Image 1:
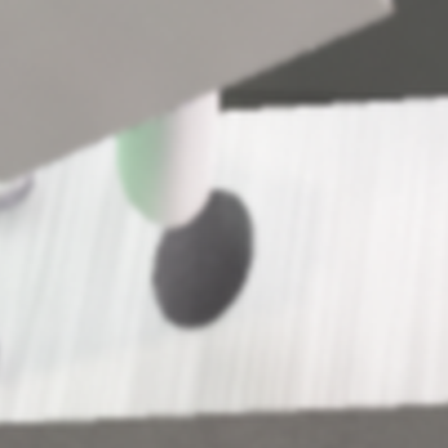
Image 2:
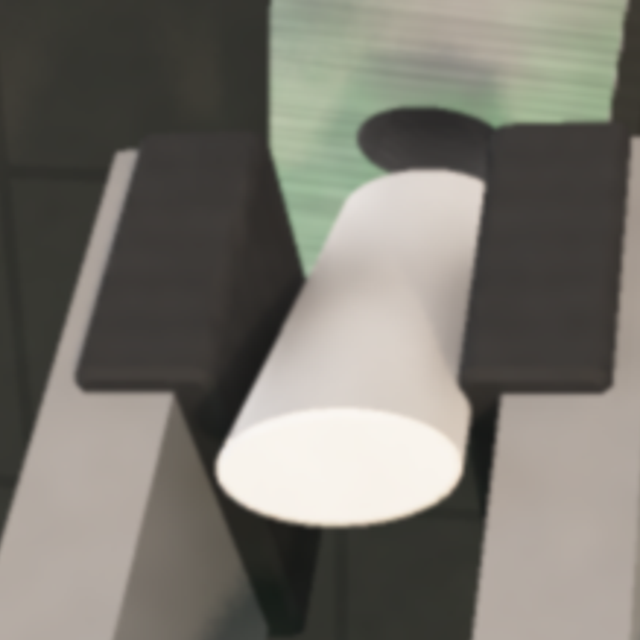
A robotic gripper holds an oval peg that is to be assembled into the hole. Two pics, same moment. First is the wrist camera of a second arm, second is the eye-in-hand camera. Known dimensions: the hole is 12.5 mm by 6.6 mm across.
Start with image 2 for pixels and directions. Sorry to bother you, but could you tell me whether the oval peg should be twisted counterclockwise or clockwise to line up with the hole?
Clockwise
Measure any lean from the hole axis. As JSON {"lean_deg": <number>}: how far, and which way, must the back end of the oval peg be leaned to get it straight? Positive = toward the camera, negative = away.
{"lean_deg": -14}
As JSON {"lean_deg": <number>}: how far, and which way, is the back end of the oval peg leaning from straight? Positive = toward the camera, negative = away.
{"lean_deg": 14}
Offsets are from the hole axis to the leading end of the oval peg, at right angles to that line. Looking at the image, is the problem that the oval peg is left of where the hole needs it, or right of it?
It's right of it.
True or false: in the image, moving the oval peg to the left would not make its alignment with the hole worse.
True
